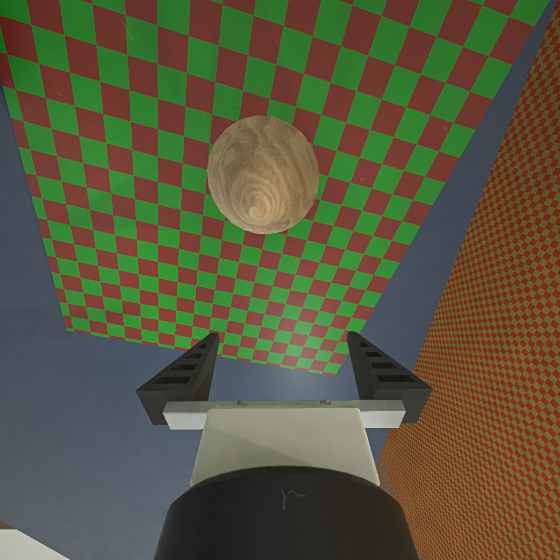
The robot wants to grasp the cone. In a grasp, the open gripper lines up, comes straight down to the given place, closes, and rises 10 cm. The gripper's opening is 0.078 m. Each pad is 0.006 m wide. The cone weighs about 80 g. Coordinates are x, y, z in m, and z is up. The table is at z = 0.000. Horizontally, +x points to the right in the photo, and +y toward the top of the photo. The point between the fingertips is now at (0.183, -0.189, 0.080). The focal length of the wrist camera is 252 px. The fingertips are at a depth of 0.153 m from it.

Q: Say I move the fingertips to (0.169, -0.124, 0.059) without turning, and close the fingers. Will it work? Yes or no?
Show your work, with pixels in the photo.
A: Open fingertips: (185, 221) and (328, 219)
Their height above the table: 0.059 m
Way in: clear.
The fingers overlap it by 0.008 m from their tips.
They meet a corner or a slope.
That's too steep for friction to hold.
Answer: No

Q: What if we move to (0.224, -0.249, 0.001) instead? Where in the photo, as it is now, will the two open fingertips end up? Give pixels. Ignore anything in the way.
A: (283, 322) and (361, 322)

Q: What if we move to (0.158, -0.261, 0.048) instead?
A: (208, 369) and (298, 368)

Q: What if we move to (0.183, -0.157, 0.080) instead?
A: (211, 293) and (355, 291)

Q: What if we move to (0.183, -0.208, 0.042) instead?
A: (232, 318) and (332, 317)

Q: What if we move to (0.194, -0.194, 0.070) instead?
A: (239, 330) and (359, 329)

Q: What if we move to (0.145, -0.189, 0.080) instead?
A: (157, 336) and (284, 335)

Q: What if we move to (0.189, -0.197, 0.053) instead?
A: (236, 316) and (345, 315)
